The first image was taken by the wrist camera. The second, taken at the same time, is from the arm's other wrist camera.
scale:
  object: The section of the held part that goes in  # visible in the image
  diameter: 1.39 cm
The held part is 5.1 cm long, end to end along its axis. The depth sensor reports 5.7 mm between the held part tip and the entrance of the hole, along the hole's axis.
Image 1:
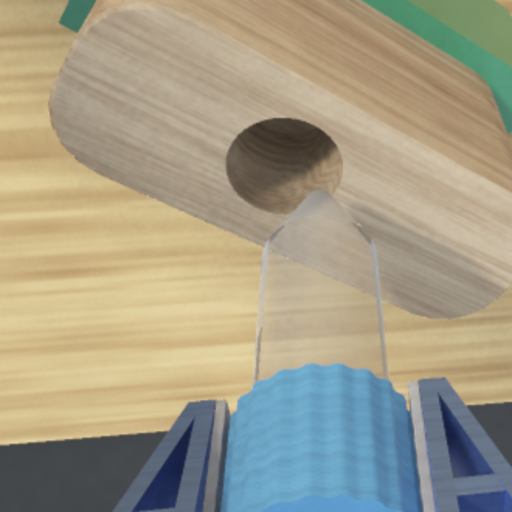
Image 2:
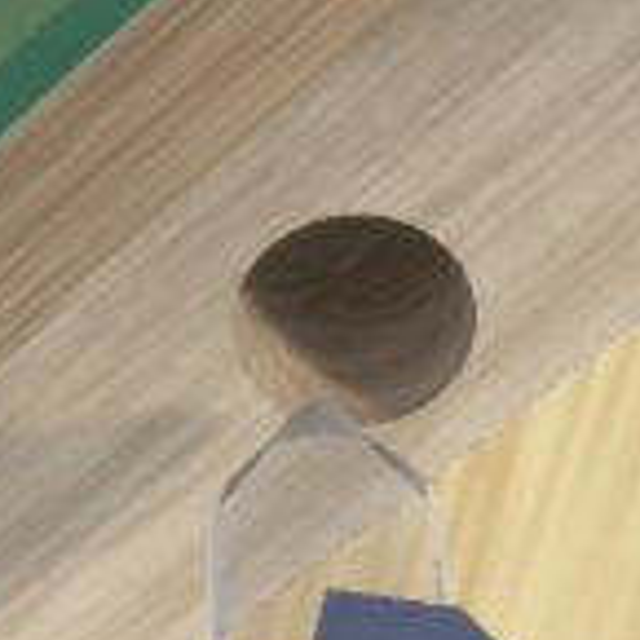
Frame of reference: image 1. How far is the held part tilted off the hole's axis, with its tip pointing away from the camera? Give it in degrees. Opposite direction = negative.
0

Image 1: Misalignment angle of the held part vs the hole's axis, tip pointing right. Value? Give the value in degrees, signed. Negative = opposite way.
0

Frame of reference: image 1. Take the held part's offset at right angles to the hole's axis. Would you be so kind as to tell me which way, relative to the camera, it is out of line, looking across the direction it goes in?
Away from the camera

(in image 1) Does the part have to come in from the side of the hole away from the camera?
Yes
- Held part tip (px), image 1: (319, 200)
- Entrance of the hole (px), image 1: (284, 168)
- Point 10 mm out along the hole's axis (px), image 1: (282, 211)
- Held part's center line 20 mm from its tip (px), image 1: (320, 303)
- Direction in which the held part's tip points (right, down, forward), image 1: [-0.10, -0.60, 0.80]
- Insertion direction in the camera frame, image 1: [-0.10, -0.60, 0.80]
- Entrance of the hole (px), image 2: (354, 324)
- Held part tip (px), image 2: (316, 424)
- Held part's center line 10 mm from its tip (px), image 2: (323, 511)
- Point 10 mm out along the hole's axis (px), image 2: (363, 403)
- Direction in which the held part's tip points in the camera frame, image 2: [0.00, -0.53, 0.85]
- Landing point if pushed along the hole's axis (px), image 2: (312, 379)
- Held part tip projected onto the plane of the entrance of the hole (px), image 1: (319, 176)

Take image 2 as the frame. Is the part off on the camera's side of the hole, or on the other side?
the other side
